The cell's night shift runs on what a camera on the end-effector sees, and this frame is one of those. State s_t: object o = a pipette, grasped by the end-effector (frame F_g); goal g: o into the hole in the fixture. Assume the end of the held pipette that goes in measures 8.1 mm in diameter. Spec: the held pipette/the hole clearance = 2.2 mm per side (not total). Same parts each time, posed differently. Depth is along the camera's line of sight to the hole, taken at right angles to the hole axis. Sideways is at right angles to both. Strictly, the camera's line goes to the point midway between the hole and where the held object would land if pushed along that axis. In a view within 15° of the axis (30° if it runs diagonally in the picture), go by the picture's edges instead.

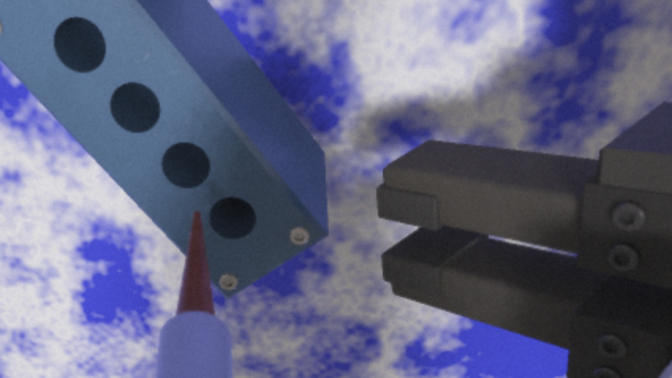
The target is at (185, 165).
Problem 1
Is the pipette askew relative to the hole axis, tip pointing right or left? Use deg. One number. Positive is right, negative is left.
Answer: -7.5
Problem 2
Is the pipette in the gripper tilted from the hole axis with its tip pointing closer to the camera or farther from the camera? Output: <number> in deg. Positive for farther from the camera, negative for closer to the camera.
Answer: -0.4
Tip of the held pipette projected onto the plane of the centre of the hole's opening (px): (209, 168)

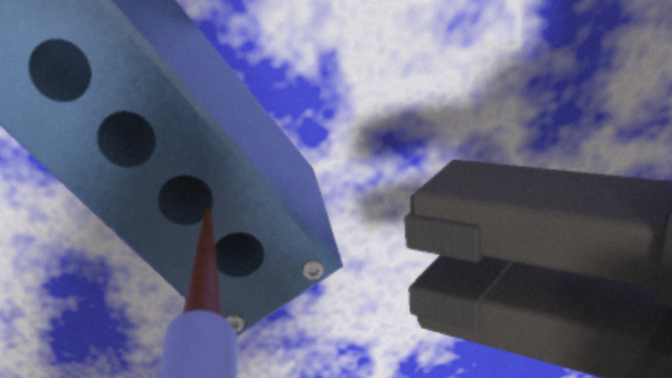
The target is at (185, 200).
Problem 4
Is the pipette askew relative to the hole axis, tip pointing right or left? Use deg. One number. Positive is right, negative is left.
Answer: 1.9
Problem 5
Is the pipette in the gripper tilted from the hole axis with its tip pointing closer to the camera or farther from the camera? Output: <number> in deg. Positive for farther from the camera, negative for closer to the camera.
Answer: -2.3
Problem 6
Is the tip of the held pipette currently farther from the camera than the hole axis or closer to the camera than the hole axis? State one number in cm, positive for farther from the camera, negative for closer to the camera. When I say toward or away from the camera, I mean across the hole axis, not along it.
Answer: 0.2
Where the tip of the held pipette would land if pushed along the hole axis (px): (208, 209)

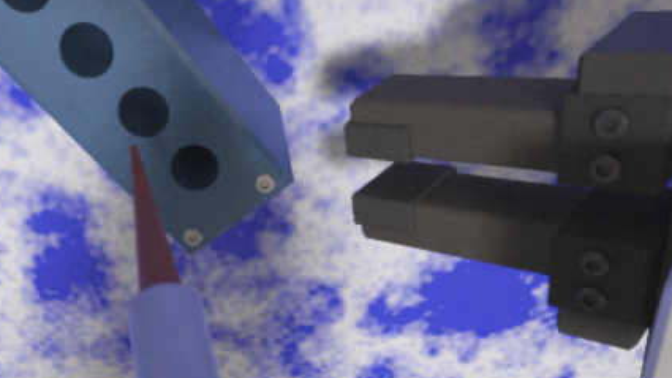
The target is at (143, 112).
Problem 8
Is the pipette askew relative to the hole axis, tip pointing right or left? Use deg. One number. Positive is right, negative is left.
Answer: -15.5
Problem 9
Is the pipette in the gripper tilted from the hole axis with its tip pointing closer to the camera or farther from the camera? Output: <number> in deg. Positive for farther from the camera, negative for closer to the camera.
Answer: -10.9
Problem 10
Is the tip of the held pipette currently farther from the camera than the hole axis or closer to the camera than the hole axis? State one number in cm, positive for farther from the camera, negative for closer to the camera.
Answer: -0.3
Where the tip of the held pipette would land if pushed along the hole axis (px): (146, 100)

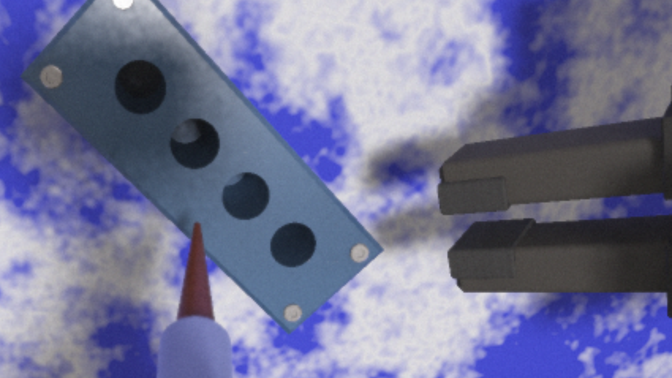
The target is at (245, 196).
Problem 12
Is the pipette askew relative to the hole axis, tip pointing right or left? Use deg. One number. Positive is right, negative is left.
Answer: 4.7
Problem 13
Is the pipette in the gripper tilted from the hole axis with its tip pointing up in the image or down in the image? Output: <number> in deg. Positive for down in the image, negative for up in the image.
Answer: -13.4
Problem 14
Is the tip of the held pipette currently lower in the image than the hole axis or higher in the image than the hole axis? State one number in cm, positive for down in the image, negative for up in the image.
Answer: 0.1
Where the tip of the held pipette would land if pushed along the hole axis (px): (190, 201)

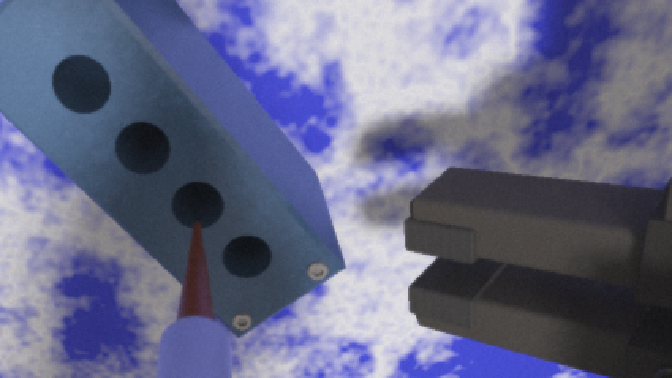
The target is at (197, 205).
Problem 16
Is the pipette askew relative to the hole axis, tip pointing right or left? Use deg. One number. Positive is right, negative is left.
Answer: 0.0
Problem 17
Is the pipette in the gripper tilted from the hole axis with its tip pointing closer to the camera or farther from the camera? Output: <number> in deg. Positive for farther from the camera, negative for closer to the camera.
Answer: 0.0
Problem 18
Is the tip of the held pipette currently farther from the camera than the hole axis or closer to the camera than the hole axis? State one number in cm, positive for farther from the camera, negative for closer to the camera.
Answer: 0.0
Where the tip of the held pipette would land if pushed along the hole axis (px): (197, 205)

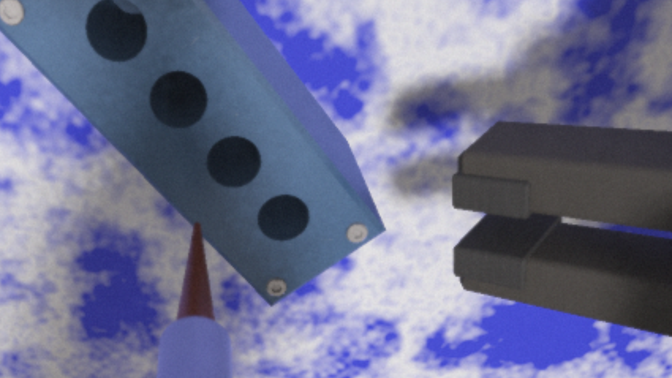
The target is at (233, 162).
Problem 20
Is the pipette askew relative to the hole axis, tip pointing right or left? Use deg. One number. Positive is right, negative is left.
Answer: 0.0
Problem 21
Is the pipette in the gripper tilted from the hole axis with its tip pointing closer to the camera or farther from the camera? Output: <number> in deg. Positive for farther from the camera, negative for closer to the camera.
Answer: 0.0
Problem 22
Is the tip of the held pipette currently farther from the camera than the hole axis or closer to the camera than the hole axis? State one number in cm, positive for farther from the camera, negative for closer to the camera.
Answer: 1.1
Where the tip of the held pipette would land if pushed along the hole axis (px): (197, 206)

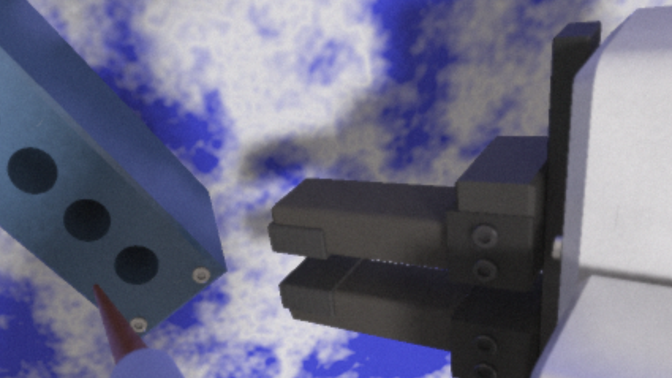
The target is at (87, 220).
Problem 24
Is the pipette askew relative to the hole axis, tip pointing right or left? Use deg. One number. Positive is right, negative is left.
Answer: -12.8
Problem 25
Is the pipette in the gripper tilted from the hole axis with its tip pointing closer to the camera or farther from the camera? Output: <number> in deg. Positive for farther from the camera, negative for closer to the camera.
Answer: 9.9
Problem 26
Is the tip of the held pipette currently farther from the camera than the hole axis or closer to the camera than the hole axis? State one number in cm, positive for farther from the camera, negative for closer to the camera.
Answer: 0.2
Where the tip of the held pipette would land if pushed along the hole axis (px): (100, 229)

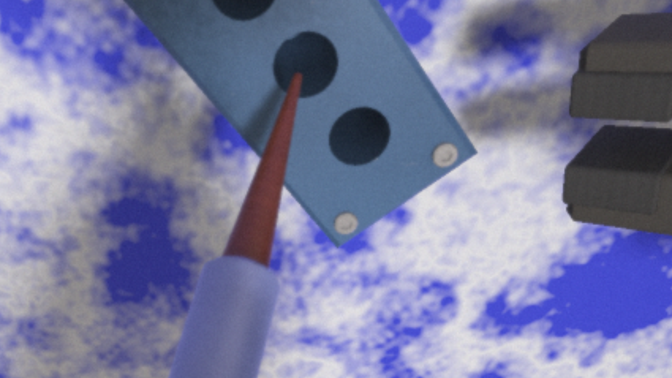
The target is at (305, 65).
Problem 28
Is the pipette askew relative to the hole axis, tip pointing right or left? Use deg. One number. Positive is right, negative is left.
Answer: 25.8
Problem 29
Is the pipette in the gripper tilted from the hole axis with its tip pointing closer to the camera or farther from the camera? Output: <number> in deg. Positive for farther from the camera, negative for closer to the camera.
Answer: -20.1
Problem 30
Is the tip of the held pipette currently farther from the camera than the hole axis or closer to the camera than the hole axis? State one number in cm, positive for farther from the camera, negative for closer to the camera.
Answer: -0.1
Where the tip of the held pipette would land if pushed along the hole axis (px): (293, 64)
